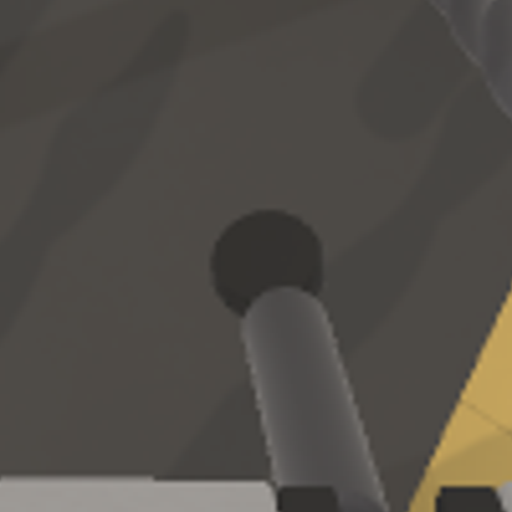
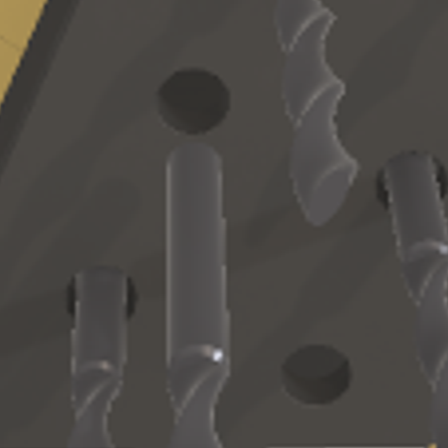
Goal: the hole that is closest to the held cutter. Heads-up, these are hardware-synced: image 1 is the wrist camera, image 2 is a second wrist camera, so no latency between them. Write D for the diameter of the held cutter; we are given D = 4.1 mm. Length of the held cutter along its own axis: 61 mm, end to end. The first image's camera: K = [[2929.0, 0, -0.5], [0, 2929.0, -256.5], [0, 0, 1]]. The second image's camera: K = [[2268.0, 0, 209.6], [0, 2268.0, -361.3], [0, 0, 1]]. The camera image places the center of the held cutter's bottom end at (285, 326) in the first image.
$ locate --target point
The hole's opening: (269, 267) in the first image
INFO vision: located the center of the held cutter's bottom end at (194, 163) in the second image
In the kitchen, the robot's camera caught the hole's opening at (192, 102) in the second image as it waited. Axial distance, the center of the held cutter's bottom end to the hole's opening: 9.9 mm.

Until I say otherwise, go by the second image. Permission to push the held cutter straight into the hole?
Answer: Yes. It's lined up and straight, so slide it straight in.
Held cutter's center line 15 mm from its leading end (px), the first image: (313, 433)
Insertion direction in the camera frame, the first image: [0.01, -0.11, 0.99]
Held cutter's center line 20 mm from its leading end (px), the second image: (196, 309)
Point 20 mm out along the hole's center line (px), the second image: (195, 233)
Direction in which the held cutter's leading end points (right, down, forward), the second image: [-0.02, -0.28, 0.96]
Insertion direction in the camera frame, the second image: [-0.02, -0.28, 0.96]
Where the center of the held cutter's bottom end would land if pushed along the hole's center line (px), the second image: (192, 102)
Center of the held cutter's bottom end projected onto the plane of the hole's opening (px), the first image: (269, 267)
